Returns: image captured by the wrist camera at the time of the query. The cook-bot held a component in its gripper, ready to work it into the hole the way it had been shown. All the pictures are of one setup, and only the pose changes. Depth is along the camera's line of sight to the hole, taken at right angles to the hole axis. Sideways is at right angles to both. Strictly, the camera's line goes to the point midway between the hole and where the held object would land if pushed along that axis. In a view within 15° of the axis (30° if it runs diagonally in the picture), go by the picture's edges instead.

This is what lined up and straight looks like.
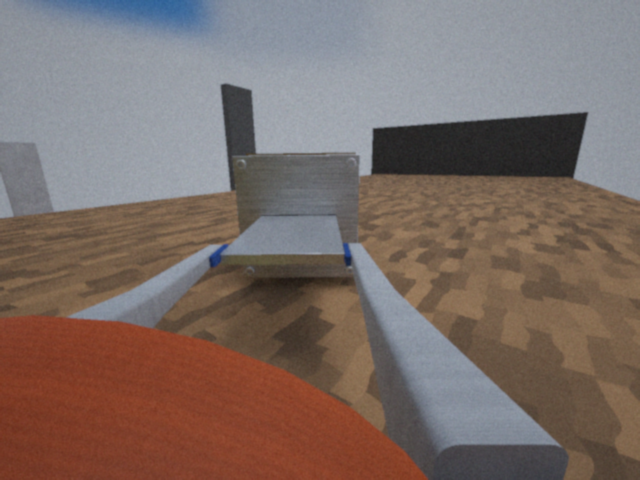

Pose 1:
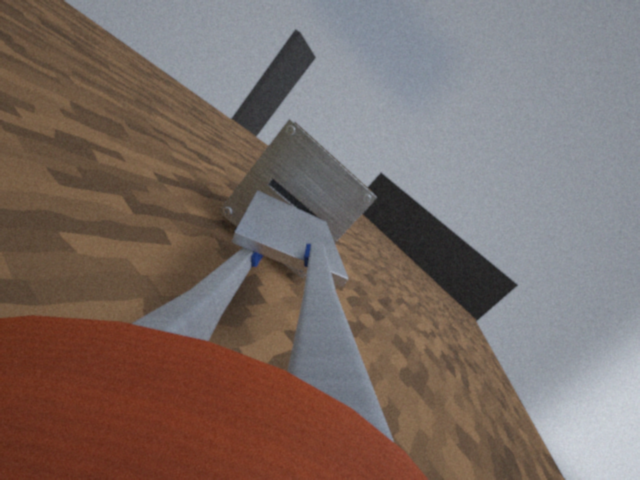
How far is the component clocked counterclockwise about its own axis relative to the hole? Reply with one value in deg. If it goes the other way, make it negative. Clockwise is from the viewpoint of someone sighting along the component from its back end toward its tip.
14
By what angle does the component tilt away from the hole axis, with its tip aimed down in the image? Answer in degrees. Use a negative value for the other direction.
-5
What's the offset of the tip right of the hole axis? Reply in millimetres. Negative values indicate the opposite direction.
-2.6
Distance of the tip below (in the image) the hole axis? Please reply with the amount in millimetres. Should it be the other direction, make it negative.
0.7
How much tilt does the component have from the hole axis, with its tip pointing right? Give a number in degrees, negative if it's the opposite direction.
-6
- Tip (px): [291, 209]
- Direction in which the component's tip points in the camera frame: [-0.10, -0.36, 0.93]

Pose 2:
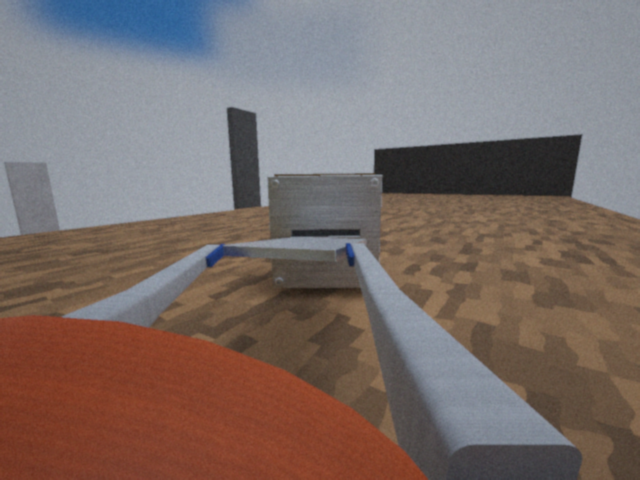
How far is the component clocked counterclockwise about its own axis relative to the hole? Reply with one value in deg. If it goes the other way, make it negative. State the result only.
0
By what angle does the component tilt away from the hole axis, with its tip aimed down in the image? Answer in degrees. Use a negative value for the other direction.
8
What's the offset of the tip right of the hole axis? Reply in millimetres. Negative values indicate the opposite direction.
2.1
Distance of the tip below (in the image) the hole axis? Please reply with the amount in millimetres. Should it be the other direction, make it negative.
2.1
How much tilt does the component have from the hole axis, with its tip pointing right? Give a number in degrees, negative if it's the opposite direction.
17
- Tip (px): [329, 241]
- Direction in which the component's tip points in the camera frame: [0.30, -0.05, 0.95]

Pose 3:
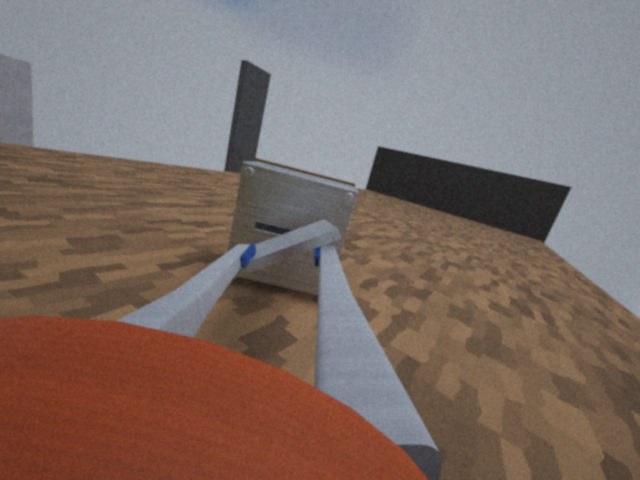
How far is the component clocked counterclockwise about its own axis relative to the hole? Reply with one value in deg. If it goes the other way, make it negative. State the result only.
34
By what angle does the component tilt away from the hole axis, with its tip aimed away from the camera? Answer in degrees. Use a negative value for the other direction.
10
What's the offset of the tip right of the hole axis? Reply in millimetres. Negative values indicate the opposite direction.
1.8
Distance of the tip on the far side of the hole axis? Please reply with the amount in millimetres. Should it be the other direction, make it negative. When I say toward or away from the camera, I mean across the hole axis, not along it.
-3.1
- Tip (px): [291, 235]
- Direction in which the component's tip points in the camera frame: [-0.05, -0.12, 0.99]

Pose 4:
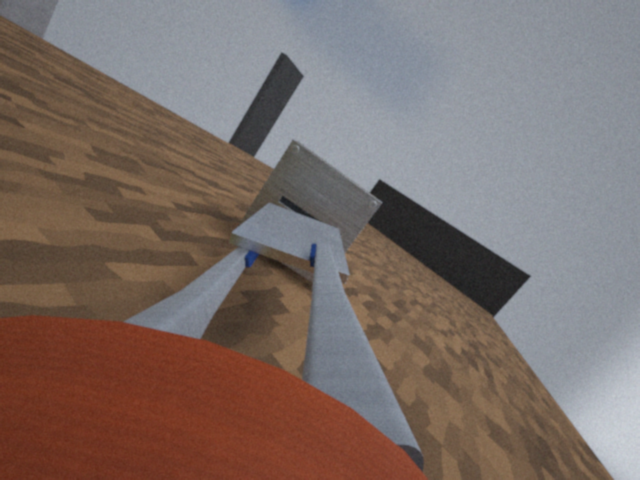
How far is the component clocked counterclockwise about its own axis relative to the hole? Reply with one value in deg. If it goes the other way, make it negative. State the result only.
14
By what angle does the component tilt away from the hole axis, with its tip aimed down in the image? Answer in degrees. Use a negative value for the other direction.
-2
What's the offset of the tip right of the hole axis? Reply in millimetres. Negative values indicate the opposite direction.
-2.1
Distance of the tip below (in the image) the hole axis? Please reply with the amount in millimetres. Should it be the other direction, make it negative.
-2.9
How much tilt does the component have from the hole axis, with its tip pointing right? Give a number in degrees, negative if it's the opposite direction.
0
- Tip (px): [303, 219]
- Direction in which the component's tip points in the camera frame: [0.01, -0.27, 0.96]

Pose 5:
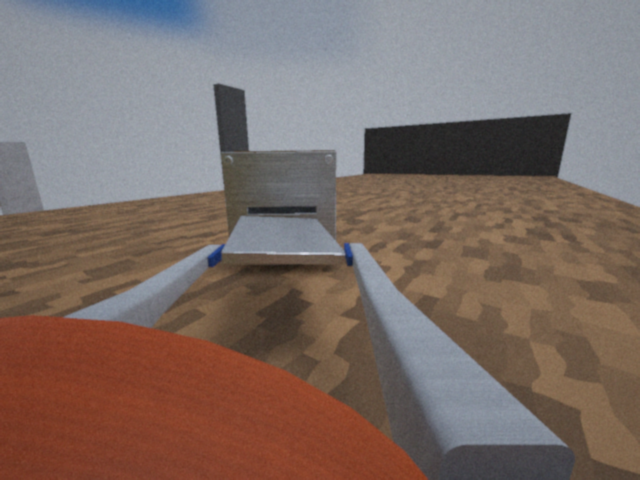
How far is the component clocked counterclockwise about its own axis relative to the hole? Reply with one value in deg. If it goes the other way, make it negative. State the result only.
-5
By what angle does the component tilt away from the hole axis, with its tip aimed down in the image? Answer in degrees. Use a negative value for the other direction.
1
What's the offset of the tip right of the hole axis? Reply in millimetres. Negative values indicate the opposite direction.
0.7
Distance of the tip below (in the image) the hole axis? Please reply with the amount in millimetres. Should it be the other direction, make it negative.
3.5
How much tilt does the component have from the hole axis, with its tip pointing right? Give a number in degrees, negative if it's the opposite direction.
-9
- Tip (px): [279, 220]
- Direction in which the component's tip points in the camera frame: [-0.17, -0.25, 0.95]

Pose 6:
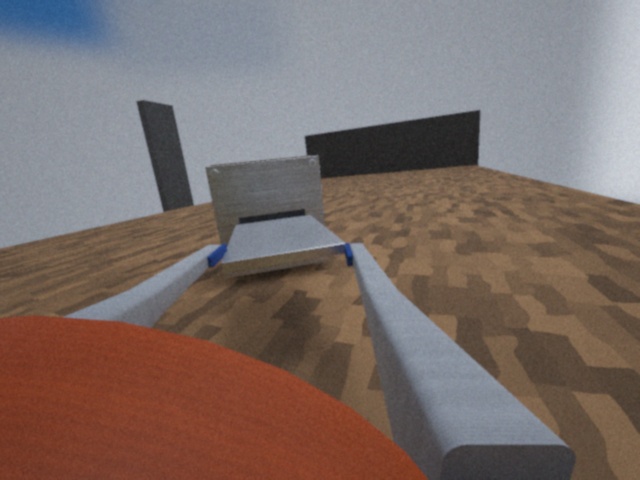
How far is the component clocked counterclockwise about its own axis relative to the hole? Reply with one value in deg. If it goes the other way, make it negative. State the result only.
0
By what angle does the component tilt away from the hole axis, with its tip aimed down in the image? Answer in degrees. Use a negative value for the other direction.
0
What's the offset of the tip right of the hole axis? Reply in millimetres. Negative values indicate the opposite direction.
-0.2
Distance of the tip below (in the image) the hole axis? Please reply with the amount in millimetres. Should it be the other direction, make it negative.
0.2
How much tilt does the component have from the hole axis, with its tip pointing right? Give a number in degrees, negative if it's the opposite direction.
0
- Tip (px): [274, 223]
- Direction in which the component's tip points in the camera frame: [-0.21, -0.23, 0.95]

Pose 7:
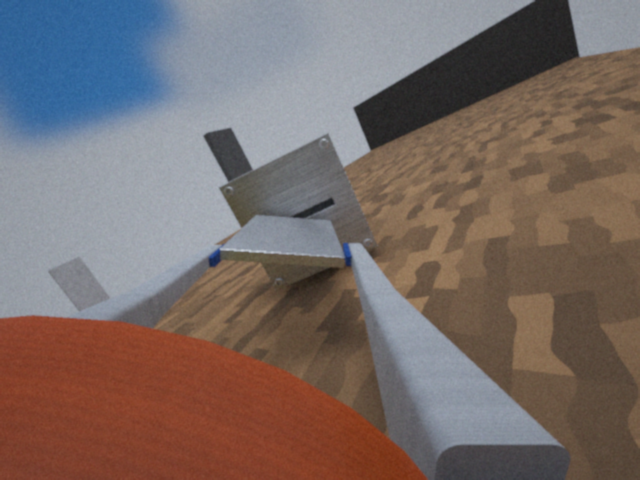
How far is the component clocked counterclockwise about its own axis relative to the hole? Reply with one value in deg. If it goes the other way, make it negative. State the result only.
-30
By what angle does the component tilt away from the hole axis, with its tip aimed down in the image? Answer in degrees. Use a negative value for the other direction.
1
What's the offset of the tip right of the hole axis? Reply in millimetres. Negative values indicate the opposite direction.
-4.5
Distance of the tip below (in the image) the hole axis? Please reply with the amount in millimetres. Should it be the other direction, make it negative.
2.2
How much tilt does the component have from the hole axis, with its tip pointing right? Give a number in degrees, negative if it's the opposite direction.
-3
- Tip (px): [293, 221]
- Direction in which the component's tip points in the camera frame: [-0.04, -0.25, 0.97]
